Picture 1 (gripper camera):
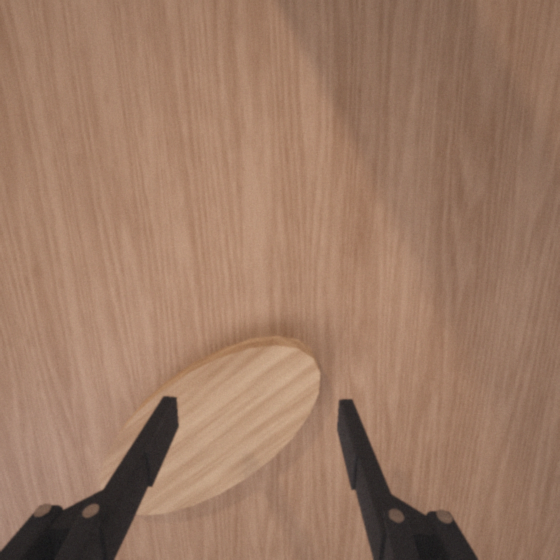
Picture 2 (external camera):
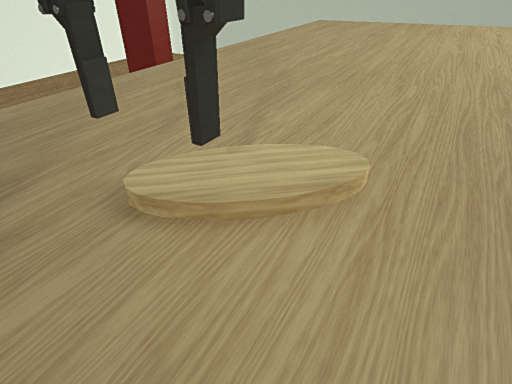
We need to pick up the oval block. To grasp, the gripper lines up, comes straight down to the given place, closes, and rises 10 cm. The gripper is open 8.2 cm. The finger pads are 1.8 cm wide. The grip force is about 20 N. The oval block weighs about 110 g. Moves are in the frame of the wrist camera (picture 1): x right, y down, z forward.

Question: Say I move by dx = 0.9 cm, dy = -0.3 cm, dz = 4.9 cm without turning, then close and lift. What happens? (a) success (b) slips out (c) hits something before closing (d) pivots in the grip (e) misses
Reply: c

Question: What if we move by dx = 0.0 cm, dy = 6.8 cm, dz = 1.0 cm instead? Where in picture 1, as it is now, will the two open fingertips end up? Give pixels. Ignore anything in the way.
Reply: (183, 528) and (334, 531)

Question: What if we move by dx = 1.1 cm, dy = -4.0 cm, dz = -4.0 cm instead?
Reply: (175, 349) and (383, 352)
